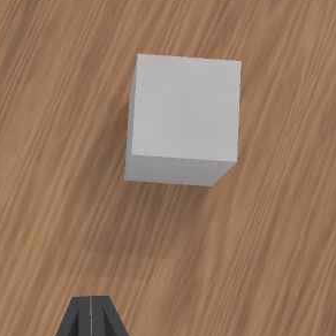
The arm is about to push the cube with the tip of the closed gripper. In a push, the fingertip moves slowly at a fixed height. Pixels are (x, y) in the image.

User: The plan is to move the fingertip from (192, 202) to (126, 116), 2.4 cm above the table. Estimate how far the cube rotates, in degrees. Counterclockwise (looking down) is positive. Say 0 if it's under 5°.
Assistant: -41
